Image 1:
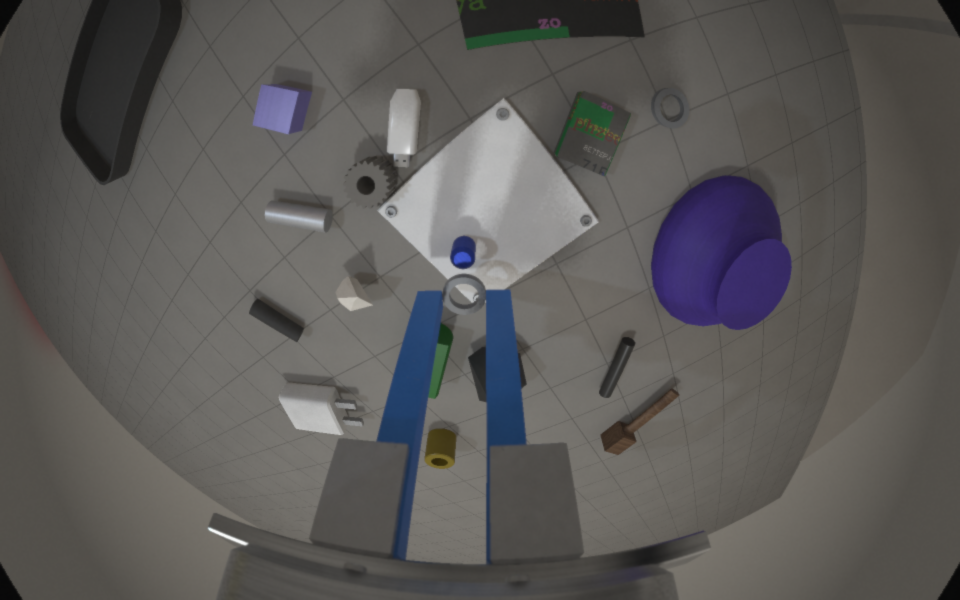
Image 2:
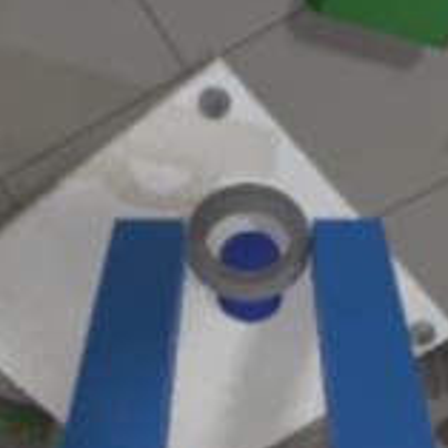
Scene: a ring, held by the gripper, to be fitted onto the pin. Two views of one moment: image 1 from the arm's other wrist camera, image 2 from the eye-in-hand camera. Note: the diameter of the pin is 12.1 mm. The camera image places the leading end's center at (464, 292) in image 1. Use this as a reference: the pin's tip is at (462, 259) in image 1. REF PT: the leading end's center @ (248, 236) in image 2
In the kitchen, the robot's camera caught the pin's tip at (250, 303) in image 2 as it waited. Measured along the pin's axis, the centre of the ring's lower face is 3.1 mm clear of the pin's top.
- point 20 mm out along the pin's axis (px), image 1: (459, 280)
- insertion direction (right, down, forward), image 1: [0.01, -0.54, 0.84]
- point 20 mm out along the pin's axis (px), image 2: (250, 372)
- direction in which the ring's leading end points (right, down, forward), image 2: [0.00, -0.47, 0.88]
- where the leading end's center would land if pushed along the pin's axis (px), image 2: (248, 227)
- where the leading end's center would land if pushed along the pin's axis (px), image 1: (464, 289)
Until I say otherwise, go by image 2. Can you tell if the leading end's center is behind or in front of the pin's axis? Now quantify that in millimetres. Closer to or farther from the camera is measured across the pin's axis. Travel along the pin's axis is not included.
16.0 mm in front
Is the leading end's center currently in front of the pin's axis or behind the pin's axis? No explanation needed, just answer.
in front
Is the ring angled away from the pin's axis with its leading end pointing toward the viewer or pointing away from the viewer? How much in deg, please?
0°
